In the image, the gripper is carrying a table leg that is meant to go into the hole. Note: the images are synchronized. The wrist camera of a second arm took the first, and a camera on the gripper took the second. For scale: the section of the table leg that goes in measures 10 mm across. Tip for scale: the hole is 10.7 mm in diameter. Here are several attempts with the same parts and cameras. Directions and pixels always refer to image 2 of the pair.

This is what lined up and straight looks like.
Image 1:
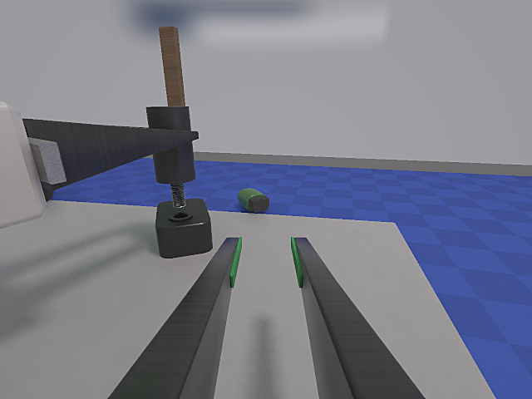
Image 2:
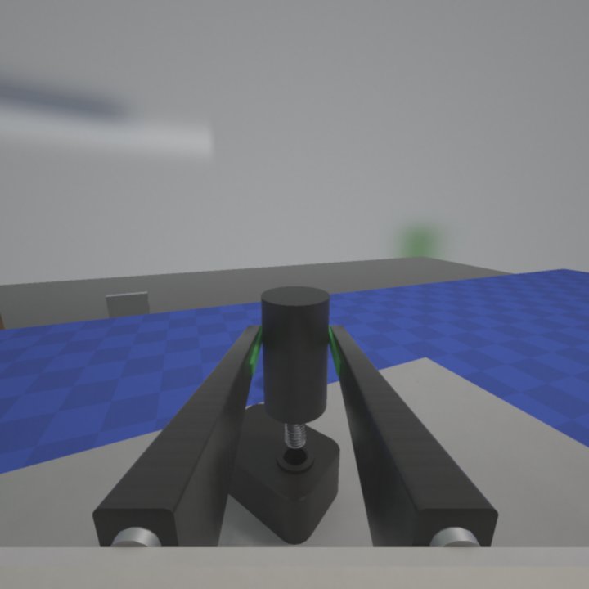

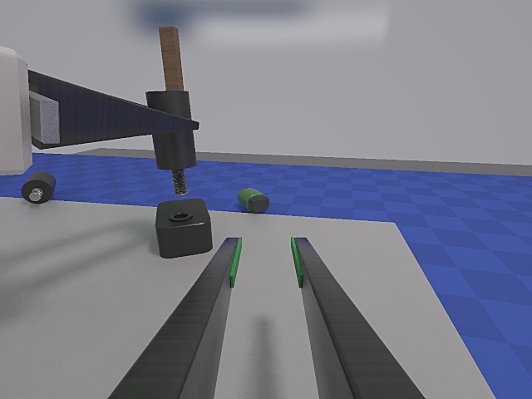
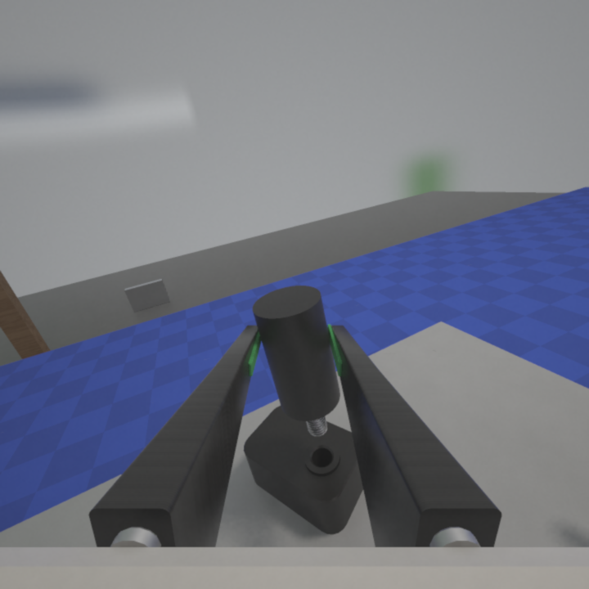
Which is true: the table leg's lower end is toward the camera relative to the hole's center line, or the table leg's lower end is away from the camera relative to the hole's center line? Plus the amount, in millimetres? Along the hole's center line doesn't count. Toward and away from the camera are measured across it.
2.1 mm away

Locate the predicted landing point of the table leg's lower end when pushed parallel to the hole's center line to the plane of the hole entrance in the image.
(322, 452)

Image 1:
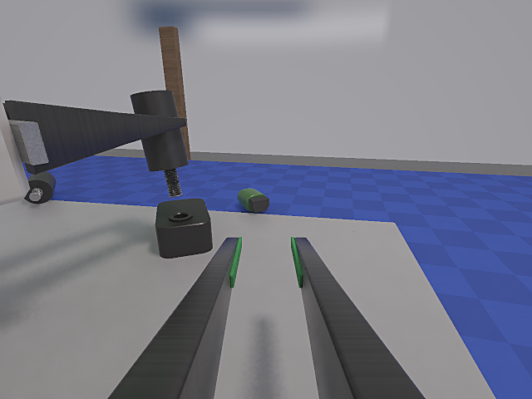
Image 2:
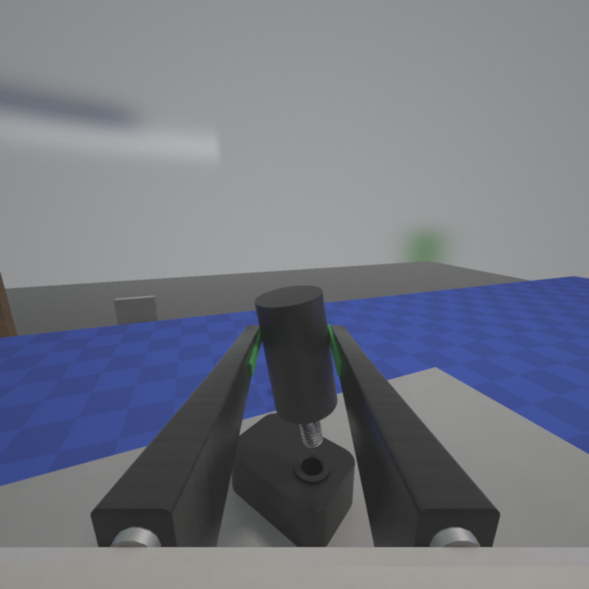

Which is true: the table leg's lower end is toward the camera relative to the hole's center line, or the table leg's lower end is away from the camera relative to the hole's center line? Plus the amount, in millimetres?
2.3 mm toward

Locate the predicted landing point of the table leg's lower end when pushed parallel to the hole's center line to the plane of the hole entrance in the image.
(312, 468)

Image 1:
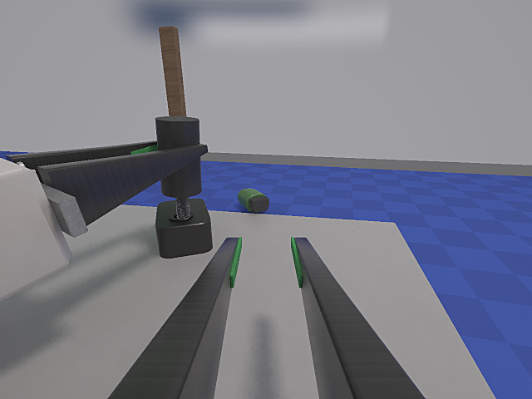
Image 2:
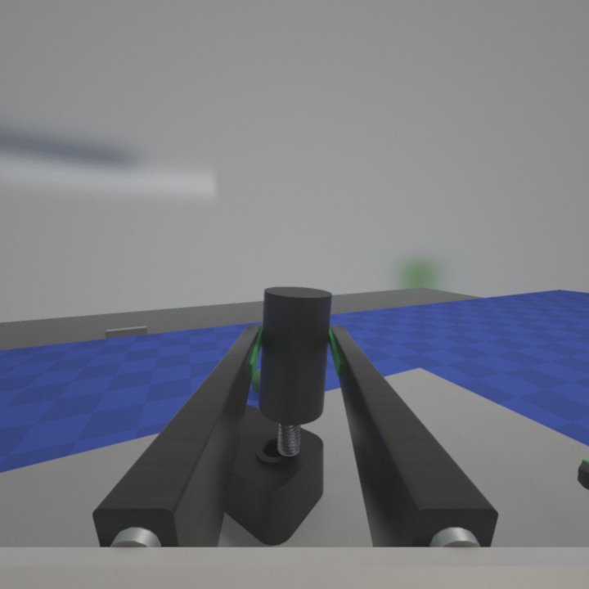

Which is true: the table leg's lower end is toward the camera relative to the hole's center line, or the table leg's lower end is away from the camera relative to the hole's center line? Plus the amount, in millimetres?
2.4 mm toward

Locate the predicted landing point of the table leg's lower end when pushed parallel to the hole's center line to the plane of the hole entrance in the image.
(288, 450)
